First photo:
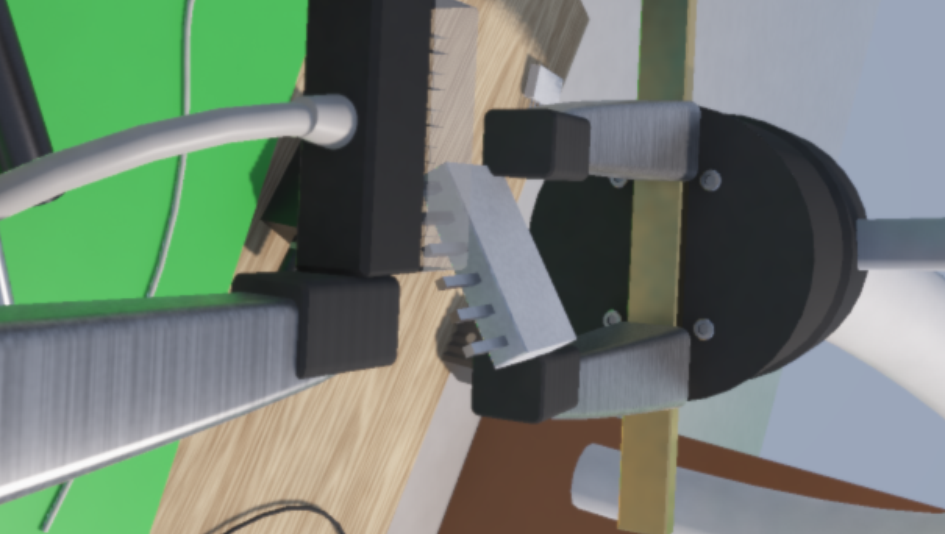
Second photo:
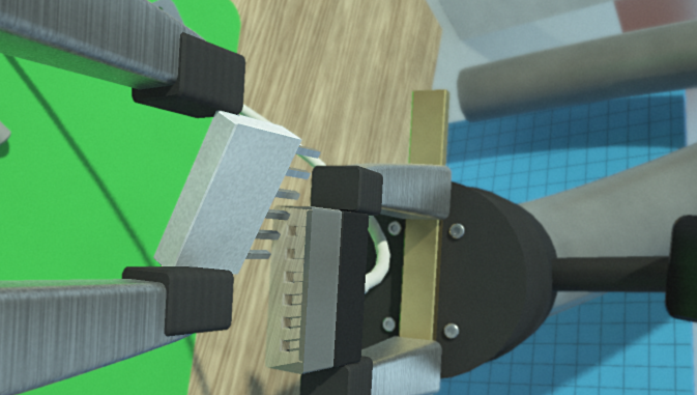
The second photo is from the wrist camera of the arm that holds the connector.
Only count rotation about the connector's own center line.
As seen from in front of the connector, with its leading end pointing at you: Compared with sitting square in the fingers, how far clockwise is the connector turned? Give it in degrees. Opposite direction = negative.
-29
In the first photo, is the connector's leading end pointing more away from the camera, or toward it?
Toward
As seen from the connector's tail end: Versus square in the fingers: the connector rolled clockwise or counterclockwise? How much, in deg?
29° clockwise
